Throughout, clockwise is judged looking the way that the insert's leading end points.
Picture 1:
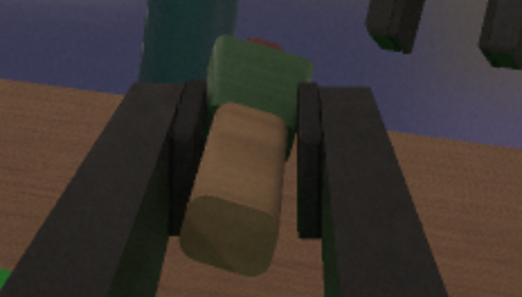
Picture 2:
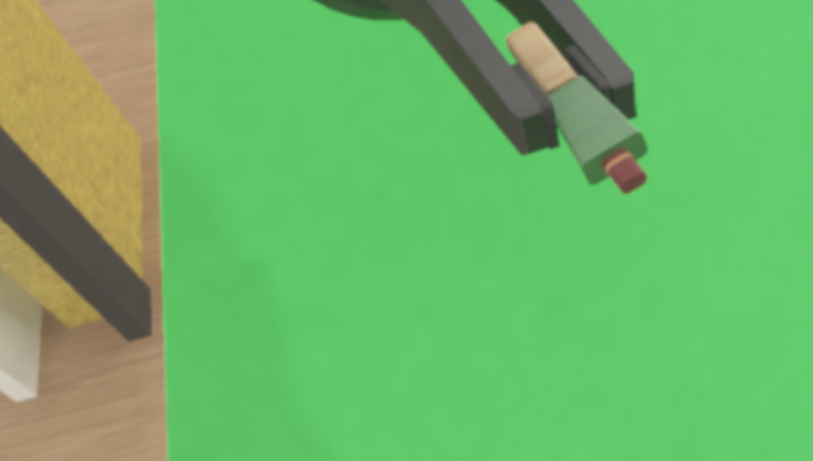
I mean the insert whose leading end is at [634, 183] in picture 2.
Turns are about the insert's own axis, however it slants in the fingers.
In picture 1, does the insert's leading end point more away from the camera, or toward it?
away

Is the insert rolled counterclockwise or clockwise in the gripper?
clockwise

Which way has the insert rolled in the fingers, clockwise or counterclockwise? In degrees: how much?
clockwise, 15 deg
